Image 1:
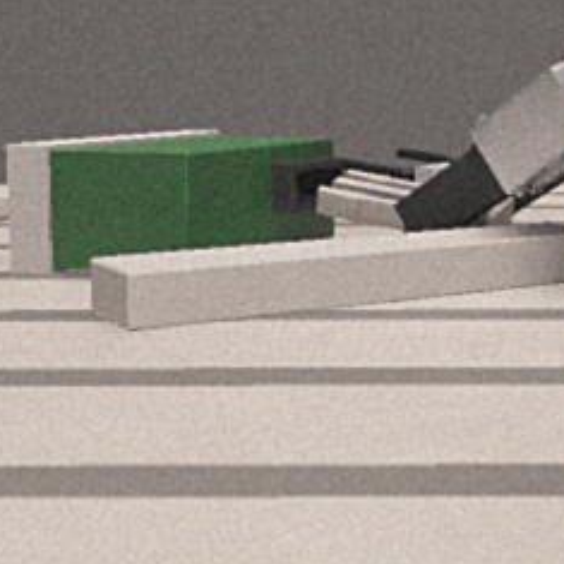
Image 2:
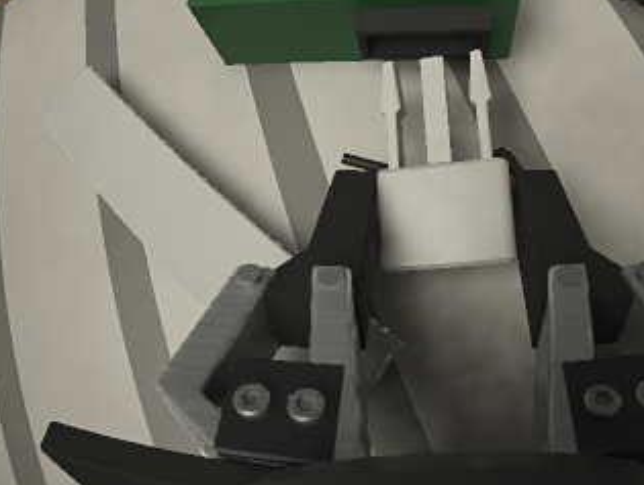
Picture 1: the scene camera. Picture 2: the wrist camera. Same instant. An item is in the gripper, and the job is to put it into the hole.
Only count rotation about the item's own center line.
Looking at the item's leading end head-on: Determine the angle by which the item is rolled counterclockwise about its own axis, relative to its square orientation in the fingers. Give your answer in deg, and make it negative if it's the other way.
-9

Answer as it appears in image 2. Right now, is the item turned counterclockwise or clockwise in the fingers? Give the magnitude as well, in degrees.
Counterclockwise, 9°

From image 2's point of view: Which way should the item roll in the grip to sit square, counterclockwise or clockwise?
Clockwise
